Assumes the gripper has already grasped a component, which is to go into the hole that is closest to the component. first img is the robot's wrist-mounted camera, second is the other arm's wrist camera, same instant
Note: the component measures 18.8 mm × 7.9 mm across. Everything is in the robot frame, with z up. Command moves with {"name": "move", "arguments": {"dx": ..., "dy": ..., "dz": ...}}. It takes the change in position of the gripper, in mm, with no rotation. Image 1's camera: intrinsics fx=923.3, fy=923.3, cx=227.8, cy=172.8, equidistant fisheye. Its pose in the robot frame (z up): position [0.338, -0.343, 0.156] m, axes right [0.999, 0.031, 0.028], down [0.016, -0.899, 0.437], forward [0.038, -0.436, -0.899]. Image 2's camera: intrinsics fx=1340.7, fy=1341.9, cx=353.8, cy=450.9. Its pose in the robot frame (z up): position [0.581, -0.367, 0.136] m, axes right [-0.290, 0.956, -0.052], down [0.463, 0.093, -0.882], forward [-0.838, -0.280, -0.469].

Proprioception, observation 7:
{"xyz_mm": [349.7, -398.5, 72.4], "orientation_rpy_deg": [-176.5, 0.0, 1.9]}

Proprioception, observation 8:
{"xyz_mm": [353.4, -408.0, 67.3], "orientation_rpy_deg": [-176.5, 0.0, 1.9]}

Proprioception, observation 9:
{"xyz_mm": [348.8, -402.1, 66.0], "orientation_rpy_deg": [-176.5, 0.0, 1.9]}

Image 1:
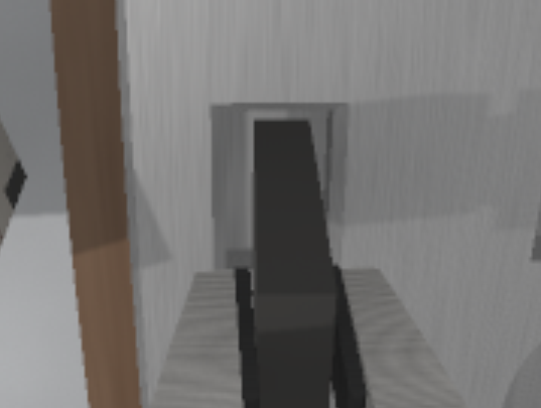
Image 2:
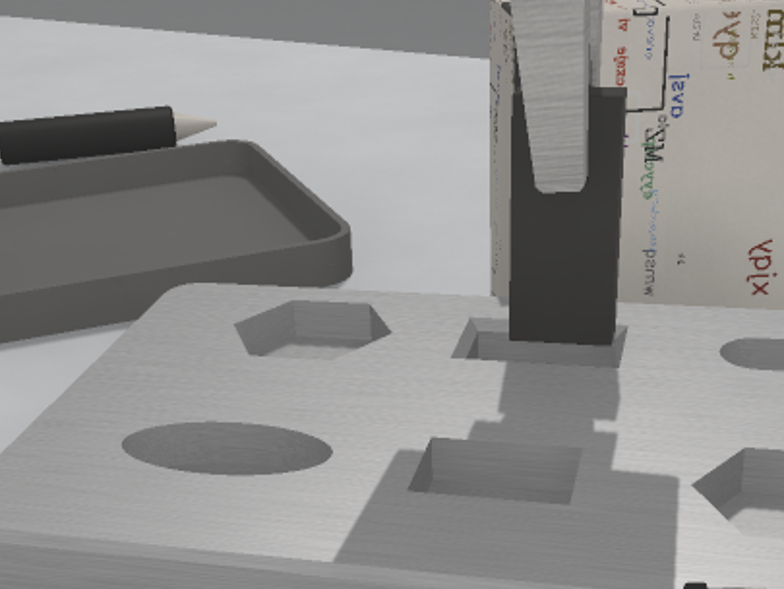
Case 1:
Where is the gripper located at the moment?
[348.8, -402.1, 66.0]

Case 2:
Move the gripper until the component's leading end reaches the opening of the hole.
{"name": "move", "arguments": {"dx": 0.1, "dy": -4.0, "dz": -1.3}}
